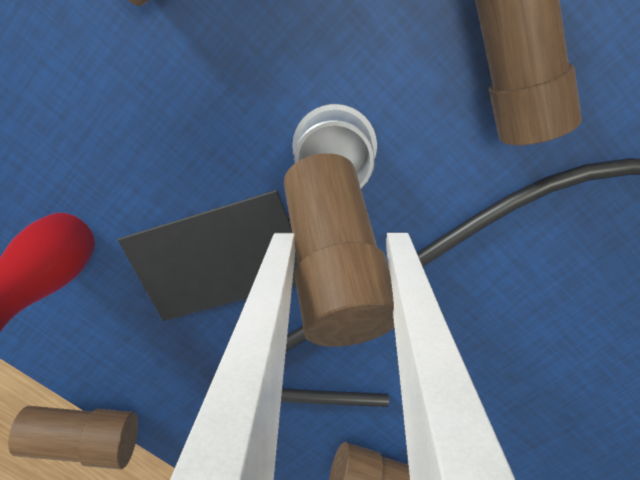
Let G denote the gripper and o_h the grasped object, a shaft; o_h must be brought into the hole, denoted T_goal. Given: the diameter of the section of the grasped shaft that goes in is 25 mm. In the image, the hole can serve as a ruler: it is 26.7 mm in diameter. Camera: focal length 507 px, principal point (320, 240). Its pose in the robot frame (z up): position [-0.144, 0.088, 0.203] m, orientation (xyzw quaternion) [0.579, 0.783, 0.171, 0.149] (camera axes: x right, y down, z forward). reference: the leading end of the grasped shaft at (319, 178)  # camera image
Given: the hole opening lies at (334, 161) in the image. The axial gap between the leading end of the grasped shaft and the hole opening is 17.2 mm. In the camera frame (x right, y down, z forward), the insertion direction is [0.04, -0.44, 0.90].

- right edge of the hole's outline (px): (369, 163)
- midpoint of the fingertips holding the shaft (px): (340, 240)
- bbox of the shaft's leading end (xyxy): [283, 153, 355, 201]
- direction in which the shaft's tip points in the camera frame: [-0.17, -0.82, 0.54]
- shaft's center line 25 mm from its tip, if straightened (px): (317, 206)
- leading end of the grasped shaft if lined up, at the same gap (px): (333, 176)
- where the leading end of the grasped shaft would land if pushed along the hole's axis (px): (321, 163)
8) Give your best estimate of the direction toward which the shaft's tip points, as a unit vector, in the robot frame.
[-0.42, -0.34, -0.84]
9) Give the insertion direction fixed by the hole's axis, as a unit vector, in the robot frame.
[0.00, 0.00, -1.00]
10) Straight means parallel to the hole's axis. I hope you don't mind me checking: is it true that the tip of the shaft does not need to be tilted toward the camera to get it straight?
Yes
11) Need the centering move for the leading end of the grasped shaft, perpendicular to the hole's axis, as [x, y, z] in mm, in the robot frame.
[-2.2, 4.2, 0.0]
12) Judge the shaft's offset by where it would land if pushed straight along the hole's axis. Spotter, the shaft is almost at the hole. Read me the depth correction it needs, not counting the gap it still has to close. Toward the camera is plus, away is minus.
+1 mm
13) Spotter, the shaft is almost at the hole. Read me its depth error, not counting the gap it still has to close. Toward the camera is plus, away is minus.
-1 mm
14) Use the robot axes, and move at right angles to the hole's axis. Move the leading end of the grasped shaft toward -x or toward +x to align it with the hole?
-x
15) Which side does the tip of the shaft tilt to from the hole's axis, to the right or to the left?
left
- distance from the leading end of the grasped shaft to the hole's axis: 5 mm
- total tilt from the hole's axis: 33 degrees
